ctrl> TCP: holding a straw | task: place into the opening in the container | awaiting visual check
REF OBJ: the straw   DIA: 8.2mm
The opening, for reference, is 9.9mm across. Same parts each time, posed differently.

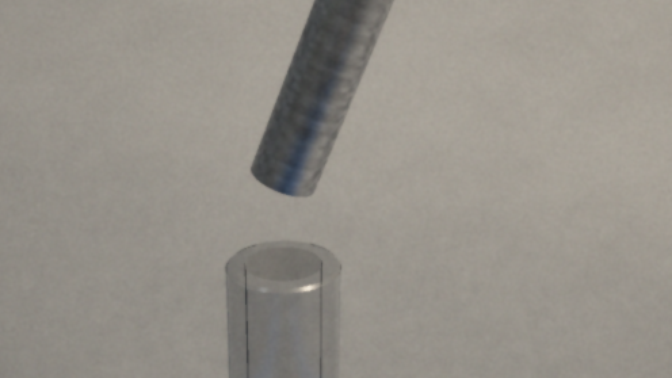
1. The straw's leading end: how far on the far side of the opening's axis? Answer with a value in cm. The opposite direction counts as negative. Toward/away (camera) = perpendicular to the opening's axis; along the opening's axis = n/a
-0.33

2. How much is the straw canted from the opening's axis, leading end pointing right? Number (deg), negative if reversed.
-20
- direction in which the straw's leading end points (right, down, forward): [-0.36, 0.87, 0.33]

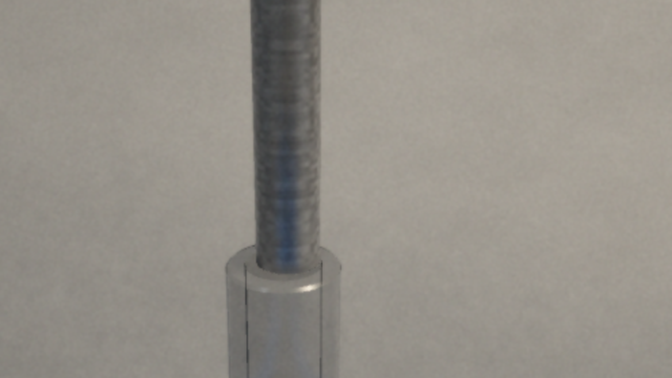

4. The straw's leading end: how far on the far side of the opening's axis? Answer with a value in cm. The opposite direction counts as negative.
-0.04

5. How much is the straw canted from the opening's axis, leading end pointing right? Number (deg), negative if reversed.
0
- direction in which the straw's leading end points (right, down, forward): [0.00, 0.96, 0.29]

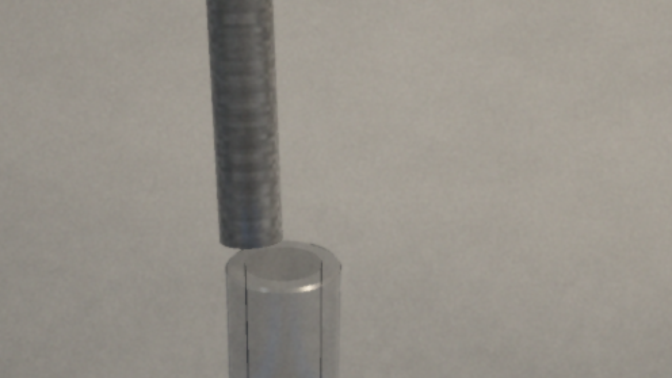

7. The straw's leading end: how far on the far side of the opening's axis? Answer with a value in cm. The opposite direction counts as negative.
0.24

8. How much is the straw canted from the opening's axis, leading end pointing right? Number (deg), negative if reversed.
2
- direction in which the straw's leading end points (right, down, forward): [0.03, 0.98, 0.18]

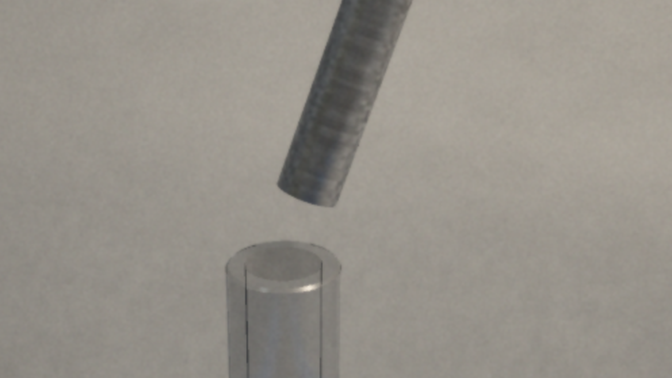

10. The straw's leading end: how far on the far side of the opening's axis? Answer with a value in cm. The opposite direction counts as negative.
0.31

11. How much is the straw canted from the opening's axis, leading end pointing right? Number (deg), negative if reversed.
-19
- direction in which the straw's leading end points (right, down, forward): [-0.34, 0.92, 0.19]

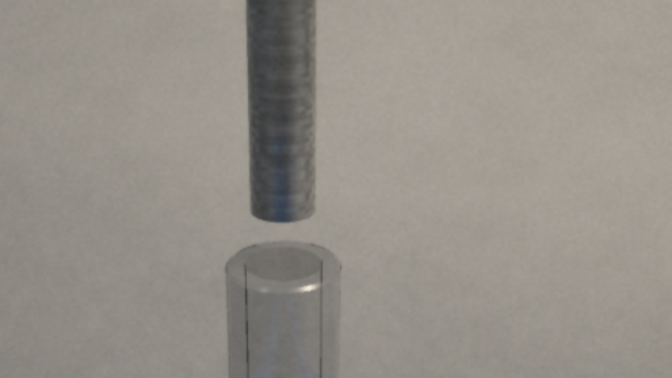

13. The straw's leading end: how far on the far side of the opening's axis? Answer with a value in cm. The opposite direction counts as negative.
0.00

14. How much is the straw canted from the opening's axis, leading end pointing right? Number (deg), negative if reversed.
0
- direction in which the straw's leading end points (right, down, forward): [-0.01, 0.96, 0.29]

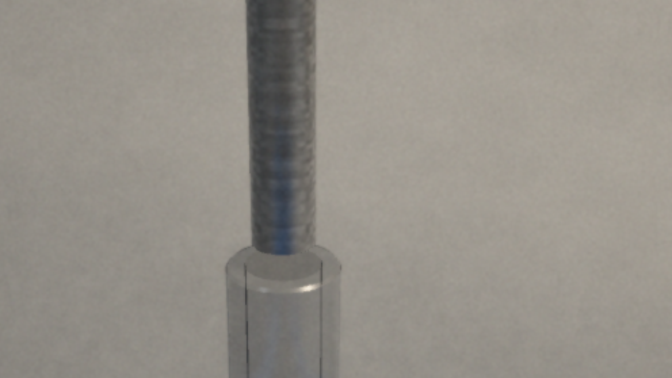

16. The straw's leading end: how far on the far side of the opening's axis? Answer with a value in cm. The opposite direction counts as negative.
0.00

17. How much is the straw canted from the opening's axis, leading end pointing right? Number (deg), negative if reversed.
0
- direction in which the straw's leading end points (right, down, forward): [0.00, 0.96, 0.29]

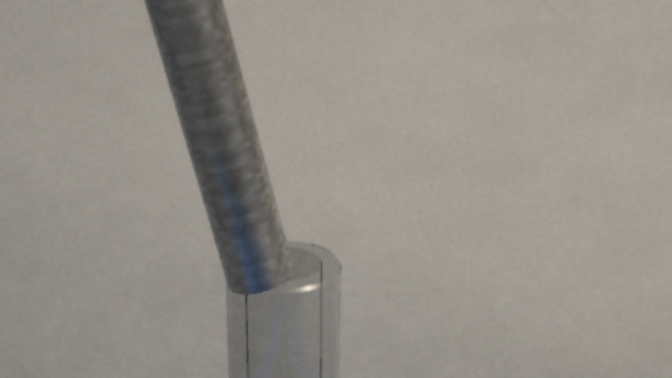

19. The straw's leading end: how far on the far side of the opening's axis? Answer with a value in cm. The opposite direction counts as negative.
-0.59

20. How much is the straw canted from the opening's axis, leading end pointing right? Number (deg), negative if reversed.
13
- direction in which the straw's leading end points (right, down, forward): [0.22, 0.93, 0.28]

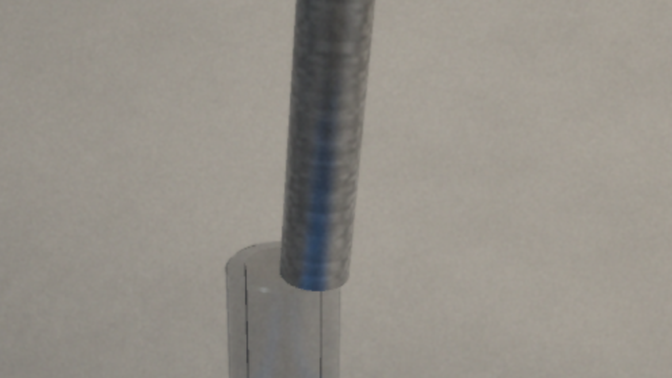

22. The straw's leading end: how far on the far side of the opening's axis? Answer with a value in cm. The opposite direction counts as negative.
-0.86

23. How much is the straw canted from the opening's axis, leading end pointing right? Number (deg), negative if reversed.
-4
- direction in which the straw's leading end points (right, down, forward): [-0.07, 0.93, 0.36]
